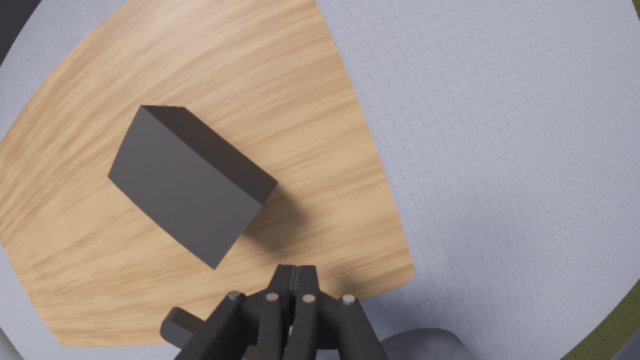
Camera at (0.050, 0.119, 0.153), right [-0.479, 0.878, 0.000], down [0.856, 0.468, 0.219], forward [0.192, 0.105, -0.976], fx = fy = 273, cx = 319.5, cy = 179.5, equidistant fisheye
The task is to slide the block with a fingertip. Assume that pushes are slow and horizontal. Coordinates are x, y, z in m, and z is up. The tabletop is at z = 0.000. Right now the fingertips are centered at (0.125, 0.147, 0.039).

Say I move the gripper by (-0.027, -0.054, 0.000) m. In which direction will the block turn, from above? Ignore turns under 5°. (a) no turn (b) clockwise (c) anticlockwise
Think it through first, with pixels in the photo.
The push goes from (297, 283) to (218, 186).
In the photo, it goes mostly up.
The center of mass is at (194, 179). Projected to the push's height, it's at (180, 186).
The push's line passes right of the center of mass.
Pushing up, right of the center of mass, turns it counterclockwise.
Answer: c

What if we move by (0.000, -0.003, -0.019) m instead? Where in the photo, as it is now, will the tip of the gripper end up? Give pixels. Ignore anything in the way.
(295, 262)

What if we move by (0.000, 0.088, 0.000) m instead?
(428, 333)

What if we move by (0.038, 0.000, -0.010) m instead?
(269, 318)
